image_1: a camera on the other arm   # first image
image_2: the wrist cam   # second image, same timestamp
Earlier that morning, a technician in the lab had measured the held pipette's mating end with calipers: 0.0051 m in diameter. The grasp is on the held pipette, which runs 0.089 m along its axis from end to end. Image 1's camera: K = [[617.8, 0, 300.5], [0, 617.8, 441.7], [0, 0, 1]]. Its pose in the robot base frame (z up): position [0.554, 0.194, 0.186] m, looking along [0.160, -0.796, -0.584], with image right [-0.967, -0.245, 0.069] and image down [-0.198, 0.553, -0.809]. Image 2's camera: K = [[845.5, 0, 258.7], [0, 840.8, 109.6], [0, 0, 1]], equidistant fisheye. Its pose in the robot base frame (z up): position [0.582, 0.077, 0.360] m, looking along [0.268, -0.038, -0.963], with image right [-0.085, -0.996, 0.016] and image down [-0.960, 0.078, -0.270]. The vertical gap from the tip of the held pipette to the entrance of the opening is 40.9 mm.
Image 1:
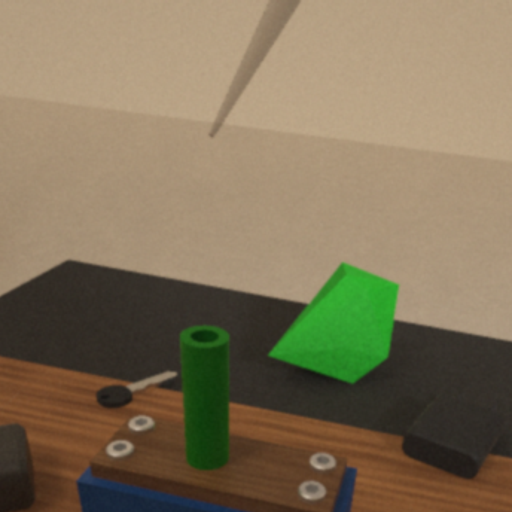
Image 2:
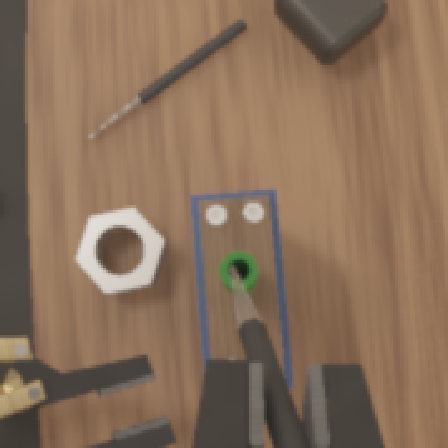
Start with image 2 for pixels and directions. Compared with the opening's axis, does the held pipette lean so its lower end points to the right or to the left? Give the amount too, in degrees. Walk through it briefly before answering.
Lower end at [231, 267]
50 mm back along its center line: [268, 380]
If it were straight, that would be at [226, 243]
The difference has a component of 42.8 px to the right
At about 5.73 px/mm, that's 42.8 / 5.73 = 7.5 mm
Its rear end leans asin(7.5 / 50) = 9° that way, so its lower end points to the left
So: 9 degrees left
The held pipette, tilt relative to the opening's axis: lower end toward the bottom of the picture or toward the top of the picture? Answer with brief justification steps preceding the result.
Lower end at [231, 267]
50 mm back along its center line: [268, 380]
If it were straight, that would be at [226, 243]
The difference has a component of 135.9 px toward the bottom of the picture
At about 5.64 px/mm, that's 135.9 / 5.64 = 24.1 mm
Its rear end leans asin(24.1 / 50) = 29° that way, so its lower end points toward the top of the picture
So: up
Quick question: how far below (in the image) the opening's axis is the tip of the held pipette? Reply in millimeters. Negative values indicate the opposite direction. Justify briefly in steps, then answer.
Lower end at [231, 267], opening at [238, 270]
Gap along the axis ≈ 40.9 mm
Pushed straight in, it lands at [233, 280]
Its miss has a component of 10.3 px toward the bottom of the picture
Scale that way ≈ 3.53 px/mm
Offset = 10.3 / 3.53 = 2.9 mm
So: 2.9
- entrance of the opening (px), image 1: [204, 336]
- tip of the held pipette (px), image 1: [211, 135]
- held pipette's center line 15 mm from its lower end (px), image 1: [254, 54]
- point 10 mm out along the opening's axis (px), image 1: [203, 293]
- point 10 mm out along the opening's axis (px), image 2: [238, 267]
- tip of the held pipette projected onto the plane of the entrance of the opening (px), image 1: [214, 341]
